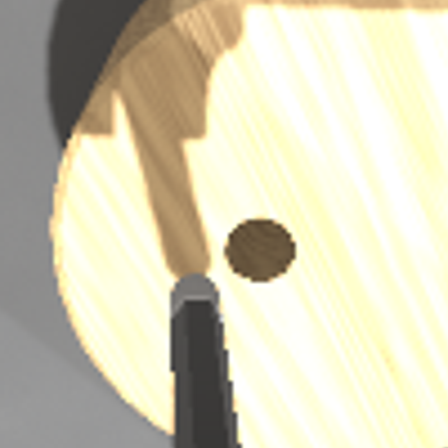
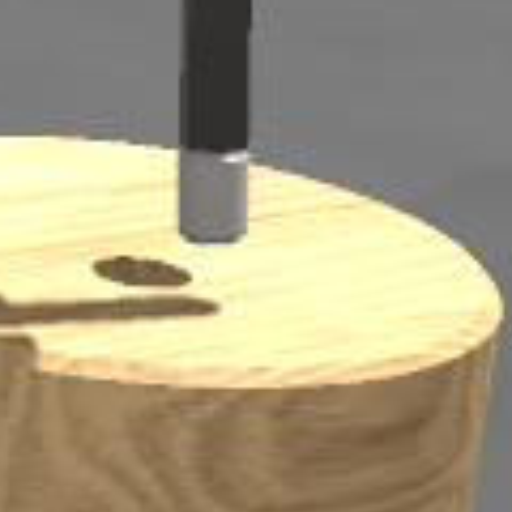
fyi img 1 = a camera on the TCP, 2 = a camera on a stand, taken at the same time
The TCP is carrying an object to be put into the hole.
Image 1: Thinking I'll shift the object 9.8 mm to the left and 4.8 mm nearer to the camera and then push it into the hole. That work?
Not yet. That move goes the wrong way. Tilt the object's back end 5 degrees to the left and 5 degrees further from the camera, pivoting on its leading end. Shift the object 9.8 mm to the right and 4.8 mm nearer to the camera. Then push it straight in.
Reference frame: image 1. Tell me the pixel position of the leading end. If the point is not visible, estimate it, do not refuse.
(194, 295)
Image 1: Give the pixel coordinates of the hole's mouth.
(260, 250)
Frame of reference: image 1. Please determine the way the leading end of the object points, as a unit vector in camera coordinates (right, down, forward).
[-0.10, -0.32, 0.94]
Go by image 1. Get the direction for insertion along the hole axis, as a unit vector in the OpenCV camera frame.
[-0.01, -0.40, 0.92]
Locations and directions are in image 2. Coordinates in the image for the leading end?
(212, 239)
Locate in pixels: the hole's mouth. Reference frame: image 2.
(141, 272)
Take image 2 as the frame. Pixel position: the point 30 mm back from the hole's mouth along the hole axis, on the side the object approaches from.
(173, 7)
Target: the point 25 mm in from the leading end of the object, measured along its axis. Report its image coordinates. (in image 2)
(216, 9)
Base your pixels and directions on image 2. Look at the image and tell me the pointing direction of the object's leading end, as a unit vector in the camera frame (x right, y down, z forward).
[0.00, 0.95, 0.32]
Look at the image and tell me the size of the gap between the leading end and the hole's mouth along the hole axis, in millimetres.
7.2 mm
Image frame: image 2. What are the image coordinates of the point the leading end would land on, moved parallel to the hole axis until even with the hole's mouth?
(204, 302)
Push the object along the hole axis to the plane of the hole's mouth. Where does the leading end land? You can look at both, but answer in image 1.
(196, 274)
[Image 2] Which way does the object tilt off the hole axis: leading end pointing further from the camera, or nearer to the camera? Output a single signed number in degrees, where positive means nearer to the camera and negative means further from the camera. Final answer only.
3
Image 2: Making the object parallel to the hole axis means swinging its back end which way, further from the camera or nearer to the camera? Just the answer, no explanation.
Nearer
